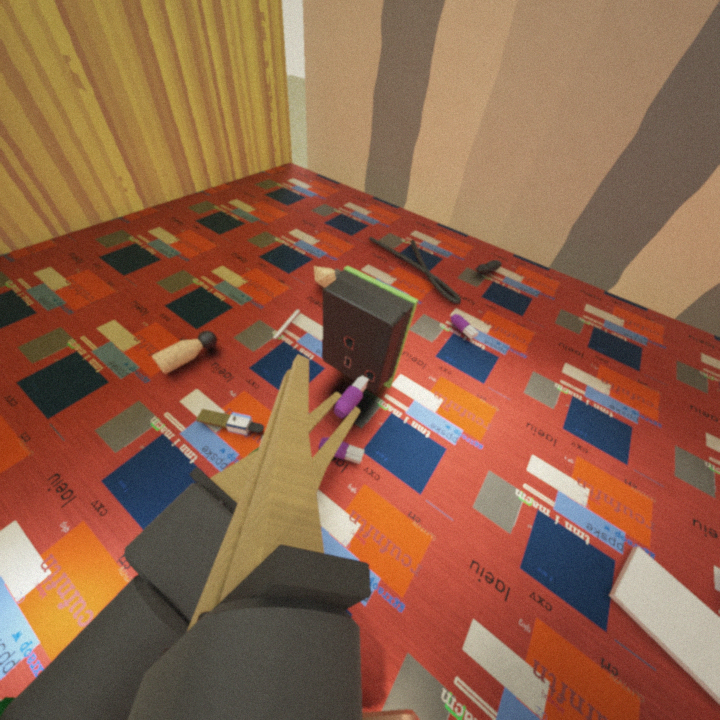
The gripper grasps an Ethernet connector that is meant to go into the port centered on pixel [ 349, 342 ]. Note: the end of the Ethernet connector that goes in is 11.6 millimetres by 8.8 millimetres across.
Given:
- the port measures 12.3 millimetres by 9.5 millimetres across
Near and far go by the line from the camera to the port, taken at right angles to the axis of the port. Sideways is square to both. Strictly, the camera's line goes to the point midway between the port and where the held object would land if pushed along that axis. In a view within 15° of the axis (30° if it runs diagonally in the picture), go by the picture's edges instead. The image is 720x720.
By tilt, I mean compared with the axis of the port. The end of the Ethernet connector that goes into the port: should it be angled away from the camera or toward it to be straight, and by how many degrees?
Toward the camera, 6°

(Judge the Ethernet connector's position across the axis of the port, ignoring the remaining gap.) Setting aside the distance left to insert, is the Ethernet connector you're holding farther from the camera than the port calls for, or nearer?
Farther

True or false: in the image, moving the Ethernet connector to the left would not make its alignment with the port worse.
True
